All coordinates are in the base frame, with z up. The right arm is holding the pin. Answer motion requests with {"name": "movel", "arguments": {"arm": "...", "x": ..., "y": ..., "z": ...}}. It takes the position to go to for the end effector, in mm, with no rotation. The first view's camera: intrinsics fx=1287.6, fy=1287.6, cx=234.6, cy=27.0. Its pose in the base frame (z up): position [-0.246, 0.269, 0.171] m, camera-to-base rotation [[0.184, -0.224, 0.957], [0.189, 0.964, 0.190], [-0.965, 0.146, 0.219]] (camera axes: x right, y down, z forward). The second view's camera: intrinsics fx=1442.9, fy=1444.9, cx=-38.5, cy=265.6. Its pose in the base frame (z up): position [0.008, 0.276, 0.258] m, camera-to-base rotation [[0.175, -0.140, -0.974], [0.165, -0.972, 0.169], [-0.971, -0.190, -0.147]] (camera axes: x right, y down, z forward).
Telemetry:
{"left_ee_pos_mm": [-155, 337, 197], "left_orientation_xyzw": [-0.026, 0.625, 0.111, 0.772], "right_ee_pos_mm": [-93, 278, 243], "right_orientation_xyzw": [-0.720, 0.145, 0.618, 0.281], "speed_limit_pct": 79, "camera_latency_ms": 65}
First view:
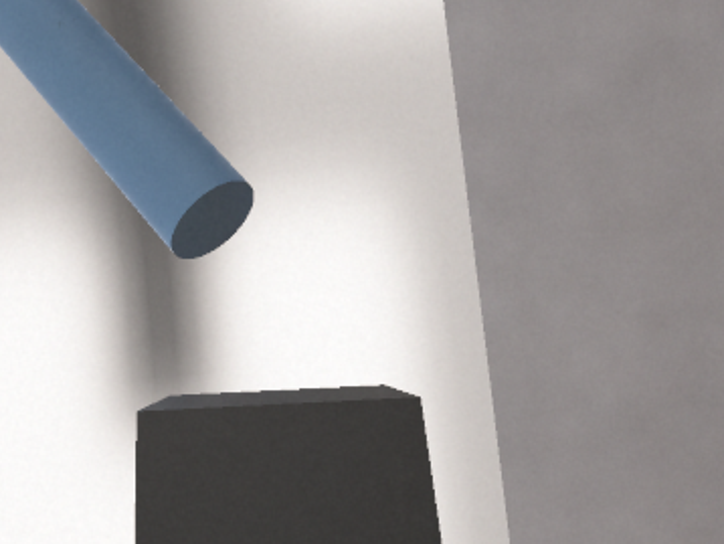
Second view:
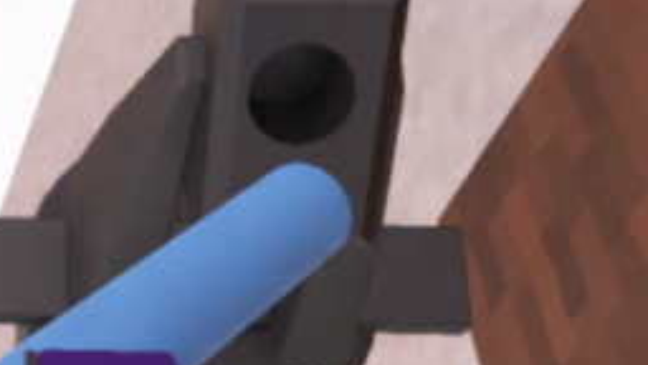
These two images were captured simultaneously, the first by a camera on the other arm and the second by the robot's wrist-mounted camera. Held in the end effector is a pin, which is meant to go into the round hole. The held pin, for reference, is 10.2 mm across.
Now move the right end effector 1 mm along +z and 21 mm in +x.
{"name": "movel", "arguments": {"arm": "right", "x": -72, "y": 278, "z": 244}}
